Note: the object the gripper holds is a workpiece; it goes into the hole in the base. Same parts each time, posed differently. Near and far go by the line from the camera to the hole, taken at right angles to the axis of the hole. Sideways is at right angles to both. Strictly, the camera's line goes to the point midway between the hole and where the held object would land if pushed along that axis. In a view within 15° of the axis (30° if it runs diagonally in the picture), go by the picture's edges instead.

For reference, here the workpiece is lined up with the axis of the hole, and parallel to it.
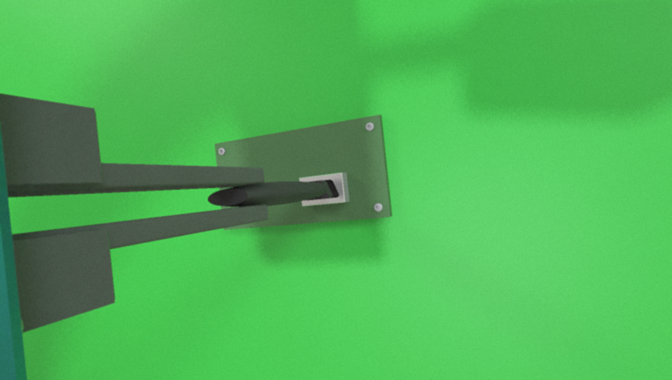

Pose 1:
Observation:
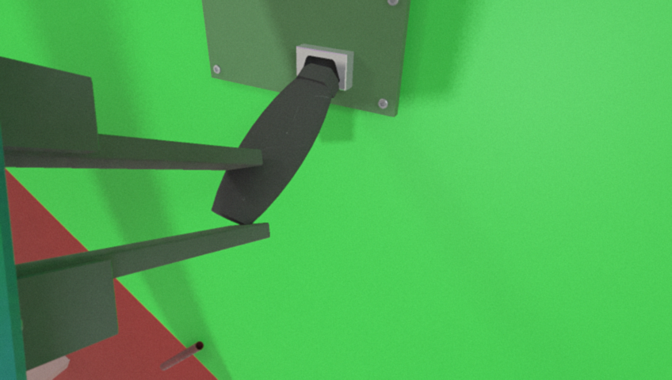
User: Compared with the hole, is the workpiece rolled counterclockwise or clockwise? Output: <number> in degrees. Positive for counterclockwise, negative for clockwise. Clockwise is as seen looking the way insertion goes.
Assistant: -3
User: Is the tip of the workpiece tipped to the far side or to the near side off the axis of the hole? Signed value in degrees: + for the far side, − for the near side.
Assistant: -18
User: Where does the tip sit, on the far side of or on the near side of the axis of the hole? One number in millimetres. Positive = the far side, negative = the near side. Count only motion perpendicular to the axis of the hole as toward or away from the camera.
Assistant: -1
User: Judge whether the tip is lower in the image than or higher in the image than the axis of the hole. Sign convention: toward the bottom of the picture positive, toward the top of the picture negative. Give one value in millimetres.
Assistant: 1
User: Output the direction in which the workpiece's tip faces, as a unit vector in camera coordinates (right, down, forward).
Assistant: [0.44, -0.82, 0.36]

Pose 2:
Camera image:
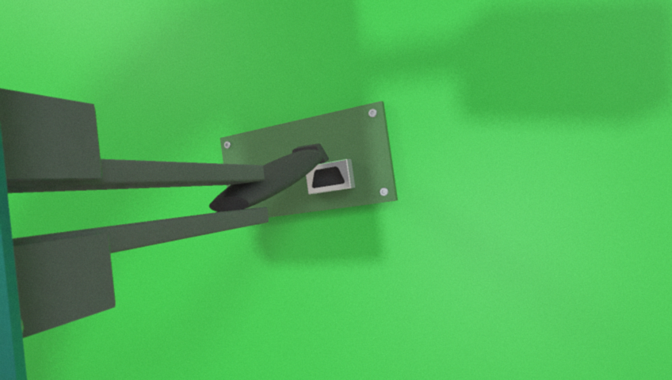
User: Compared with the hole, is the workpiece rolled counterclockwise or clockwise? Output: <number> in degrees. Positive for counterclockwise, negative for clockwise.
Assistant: -2
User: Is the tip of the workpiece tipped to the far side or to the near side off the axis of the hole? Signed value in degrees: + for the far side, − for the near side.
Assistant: 2
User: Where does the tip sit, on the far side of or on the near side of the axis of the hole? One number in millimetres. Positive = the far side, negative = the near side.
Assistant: 3
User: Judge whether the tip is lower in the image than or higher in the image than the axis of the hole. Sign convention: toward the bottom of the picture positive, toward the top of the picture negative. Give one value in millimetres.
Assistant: -13
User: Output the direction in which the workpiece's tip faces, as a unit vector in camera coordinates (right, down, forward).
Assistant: [0.35, -0.33, 0.88]

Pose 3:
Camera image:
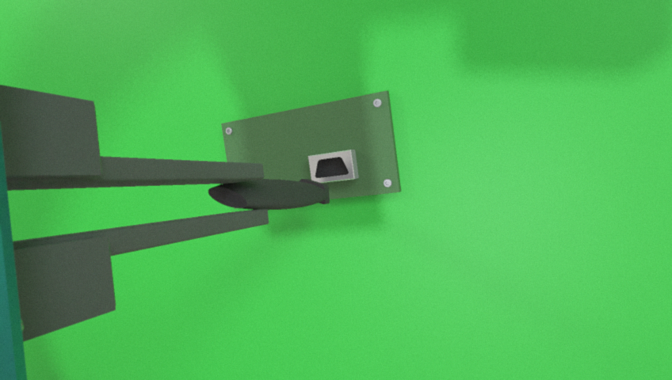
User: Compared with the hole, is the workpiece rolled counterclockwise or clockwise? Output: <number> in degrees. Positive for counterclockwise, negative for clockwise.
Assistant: -22
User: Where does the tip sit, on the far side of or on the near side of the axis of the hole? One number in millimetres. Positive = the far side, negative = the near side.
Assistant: 5
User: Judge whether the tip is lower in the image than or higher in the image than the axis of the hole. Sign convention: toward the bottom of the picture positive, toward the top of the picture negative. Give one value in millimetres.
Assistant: 10
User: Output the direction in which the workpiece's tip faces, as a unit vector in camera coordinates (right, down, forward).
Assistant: [0.38, -0.04, 0.92]

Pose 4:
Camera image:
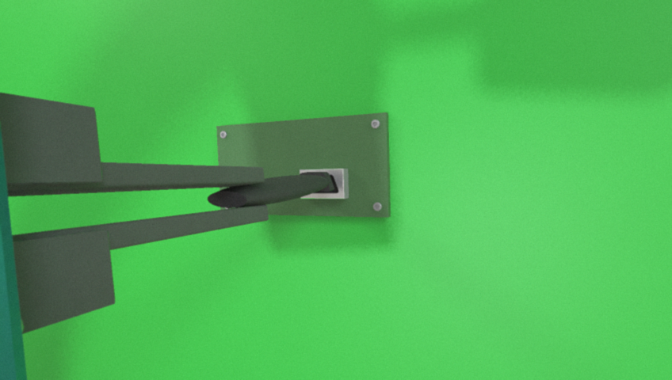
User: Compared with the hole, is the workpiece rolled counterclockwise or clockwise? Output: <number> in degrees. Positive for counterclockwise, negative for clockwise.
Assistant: -1
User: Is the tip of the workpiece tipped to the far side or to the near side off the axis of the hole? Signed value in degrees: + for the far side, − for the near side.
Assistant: -1
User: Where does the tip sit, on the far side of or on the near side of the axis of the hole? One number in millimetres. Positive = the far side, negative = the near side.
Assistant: 0
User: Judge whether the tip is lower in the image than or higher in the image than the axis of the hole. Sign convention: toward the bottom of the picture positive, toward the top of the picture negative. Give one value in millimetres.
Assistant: -2
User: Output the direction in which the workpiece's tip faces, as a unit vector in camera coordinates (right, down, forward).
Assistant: [0.40, -0.12, 0.91]

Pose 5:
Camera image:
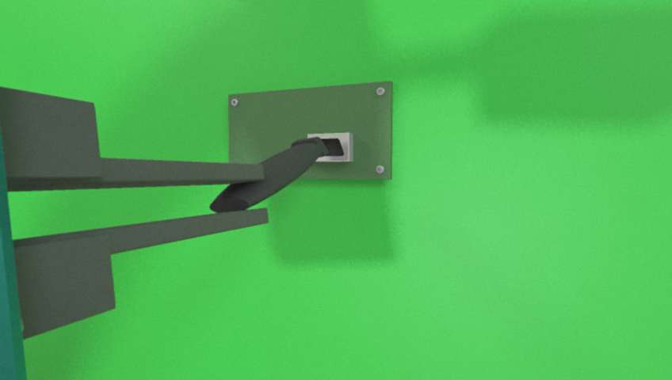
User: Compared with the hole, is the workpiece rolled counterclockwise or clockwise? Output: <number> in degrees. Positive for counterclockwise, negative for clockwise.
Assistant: 7
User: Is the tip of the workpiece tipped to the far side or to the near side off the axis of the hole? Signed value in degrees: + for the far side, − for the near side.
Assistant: 4
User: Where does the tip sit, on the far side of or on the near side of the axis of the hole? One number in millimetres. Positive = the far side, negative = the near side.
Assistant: 0
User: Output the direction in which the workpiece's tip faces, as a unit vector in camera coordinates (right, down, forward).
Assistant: [0.34, -0.38, 0.86]

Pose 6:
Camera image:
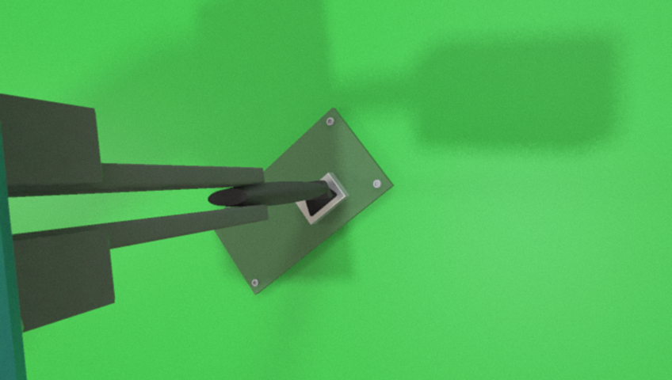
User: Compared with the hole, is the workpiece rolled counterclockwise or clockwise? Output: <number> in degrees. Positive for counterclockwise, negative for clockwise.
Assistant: -32
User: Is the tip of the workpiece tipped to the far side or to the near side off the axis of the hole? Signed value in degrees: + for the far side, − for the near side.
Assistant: 0
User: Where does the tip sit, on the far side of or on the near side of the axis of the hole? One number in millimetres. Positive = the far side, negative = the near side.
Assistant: -1
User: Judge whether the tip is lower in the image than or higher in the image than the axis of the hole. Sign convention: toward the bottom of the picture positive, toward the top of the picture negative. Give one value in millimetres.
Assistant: -5
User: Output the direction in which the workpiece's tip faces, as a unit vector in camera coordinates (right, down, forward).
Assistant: [0.38, -0.04, 0.92]

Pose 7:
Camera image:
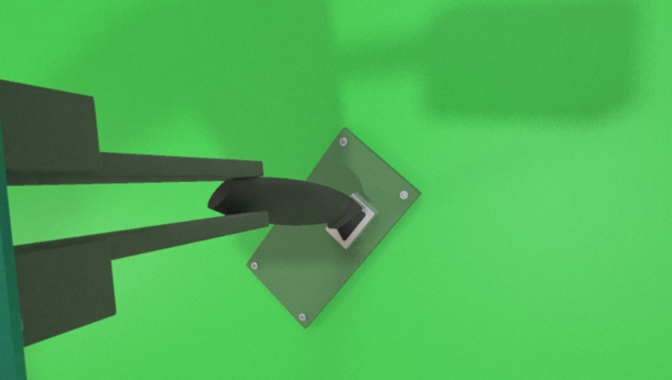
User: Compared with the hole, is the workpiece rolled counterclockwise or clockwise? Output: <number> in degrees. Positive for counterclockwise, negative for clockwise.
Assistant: -14
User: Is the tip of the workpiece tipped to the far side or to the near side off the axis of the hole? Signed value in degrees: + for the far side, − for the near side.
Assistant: -9
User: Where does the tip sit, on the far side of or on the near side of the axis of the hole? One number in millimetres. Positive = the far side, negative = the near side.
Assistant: -5
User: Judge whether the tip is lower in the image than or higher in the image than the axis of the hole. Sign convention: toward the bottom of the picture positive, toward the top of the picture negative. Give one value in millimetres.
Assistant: -4
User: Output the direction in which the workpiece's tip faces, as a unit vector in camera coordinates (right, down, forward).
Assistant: [0.63, 0.12, 0.76]
